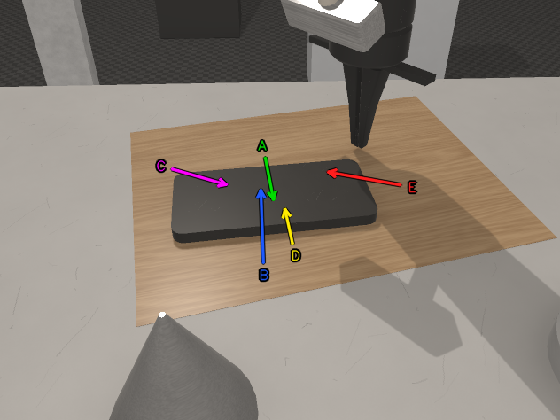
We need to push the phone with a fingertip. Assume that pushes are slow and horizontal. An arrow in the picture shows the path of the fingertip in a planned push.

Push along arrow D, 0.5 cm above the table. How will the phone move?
It slides, and turns counterclockwise by about 10° (seen from above).

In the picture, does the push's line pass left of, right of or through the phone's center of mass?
Right of it

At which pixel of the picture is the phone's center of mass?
(272, 197)

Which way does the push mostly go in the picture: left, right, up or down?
up

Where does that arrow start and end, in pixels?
From (292, 243) to (285, 209)
